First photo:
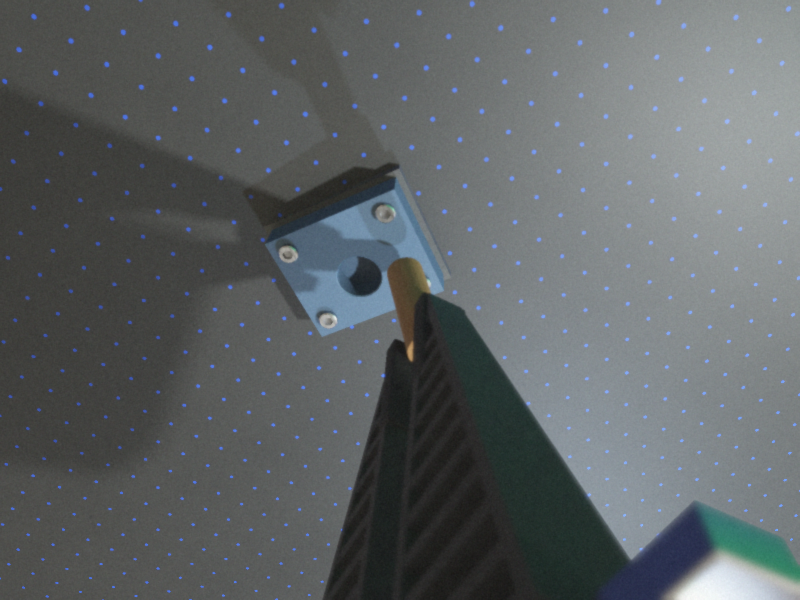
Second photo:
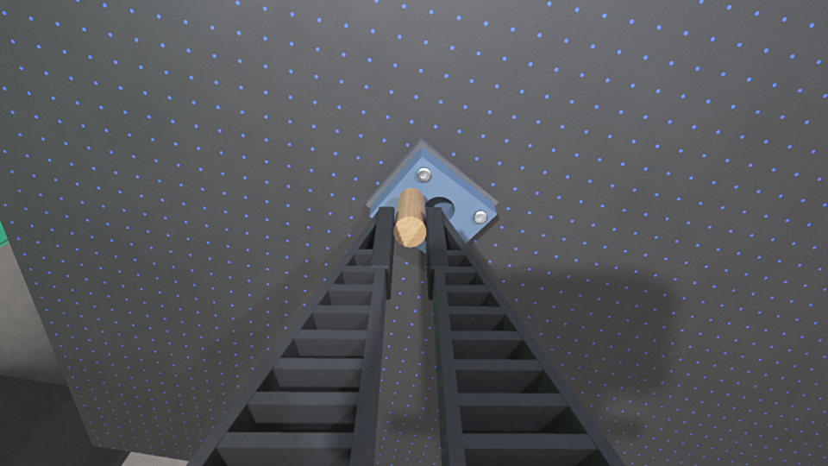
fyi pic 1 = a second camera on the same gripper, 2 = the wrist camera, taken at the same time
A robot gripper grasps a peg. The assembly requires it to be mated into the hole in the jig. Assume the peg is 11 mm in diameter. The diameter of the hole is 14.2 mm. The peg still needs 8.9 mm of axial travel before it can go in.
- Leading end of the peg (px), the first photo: (404, 272)
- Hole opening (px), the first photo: (359, 277)
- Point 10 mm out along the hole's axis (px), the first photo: (356, 292)
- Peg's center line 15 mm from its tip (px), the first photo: (413, 301)
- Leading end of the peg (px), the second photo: (411, 200)
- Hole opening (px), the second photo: (438, 211)
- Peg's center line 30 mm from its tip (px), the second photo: (410, 225)
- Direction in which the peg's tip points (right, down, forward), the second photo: [0.01, -0.36, 0.93]
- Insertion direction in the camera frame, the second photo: [0.00, -0.56, 0.83]
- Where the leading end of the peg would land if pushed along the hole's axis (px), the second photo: (411, 190)
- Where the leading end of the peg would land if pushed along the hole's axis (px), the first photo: (405, 259)
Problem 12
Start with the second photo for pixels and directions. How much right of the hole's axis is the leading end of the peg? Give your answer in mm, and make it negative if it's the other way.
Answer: -12
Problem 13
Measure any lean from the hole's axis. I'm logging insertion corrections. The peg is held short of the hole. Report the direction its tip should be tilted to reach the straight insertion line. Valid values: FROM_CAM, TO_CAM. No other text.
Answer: TO_CAM
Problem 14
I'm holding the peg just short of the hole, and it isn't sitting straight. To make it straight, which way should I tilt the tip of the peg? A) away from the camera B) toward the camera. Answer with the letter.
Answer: B
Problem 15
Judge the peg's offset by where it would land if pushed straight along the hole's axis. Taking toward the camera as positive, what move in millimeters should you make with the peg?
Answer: -11 mm
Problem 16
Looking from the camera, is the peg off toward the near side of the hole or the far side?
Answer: Near side
